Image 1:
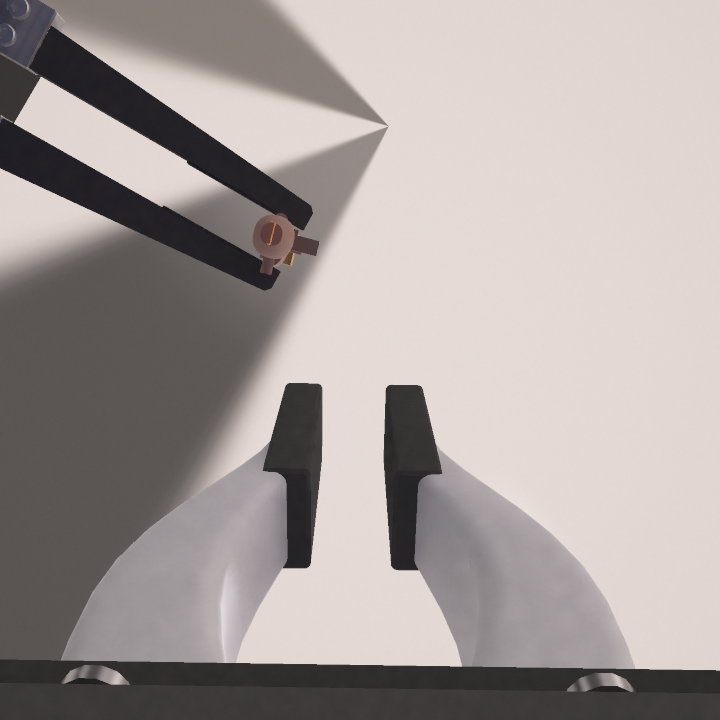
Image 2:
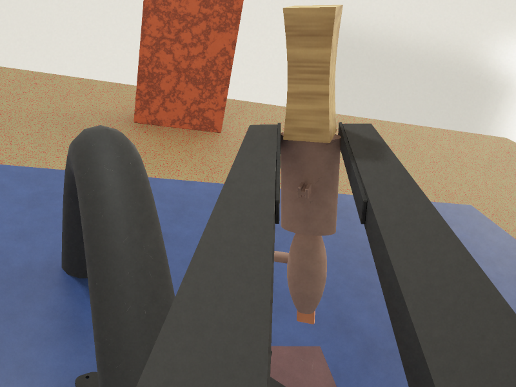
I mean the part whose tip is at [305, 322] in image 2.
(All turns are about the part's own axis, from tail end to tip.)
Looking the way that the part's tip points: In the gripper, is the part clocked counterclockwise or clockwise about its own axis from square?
Clockwise
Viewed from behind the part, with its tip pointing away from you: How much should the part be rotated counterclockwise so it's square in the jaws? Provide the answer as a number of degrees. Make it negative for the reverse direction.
15
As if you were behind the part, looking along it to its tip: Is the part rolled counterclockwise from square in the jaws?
No
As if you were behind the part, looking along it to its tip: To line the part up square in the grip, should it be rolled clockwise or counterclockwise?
Counterclockwise
